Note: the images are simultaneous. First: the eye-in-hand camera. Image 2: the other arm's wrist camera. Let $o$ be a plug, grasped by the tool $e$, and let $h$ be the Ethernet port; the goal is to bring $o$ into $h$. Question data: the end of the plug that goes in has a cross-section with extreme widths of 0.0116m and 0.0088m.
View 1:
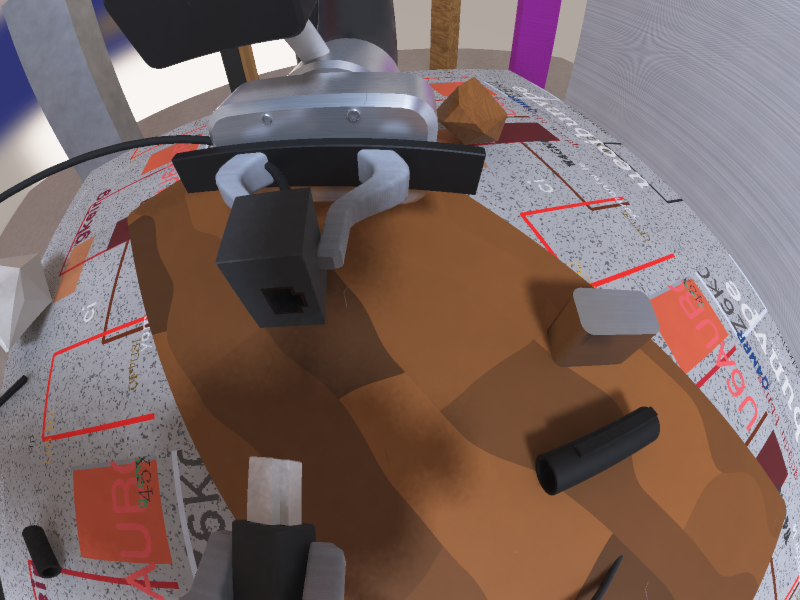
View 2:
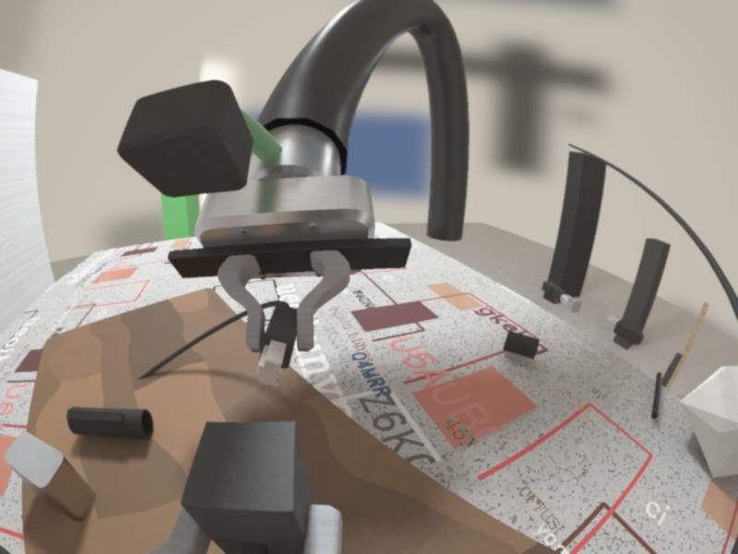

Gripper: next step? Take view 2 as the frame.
Swing the plug's back end 2 deg left and 2 deg away from the camera, pivoting on its tip. Roll it 19 deg clockwise, as seen from its back end. Move the plug 1.7 mm right and 2.0 mm away from the camera. Then push it straight in.
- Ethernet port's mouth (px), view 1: [282, 301]
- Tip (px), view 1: [276, 460]
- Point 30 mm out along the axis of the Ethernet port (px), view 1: [276, 405]
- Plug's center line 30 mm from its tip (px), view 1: [275, 583]
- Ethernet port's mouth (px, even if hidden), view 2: [261, 468]
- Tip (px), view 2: [270, 373]
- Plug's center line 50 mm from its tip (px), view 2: [286, 315]
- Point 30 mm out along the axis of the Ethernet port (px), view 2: [270, 401]
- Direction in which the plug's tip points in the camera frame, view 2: [0.09, 0.37, -0.92]
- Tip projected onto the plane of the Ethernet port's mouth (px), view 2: [256, 463]
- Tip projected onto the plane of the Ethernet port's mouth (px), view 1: [284, 296]
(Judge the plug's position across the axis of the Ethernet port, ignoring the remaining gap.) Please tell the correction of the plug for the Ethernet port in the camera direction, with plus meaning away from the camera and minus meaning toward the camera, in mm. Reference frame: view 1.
+2.6 mm
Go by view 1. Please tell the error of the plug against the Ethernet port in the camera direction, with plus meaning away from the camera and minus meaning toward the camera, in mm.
-2.6 mm
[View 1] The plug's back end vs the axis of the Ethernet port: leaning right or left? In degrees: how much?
Left, 3 deg
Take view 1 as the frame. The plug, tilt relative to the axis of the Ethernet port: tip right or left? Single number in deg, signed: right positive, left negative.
3
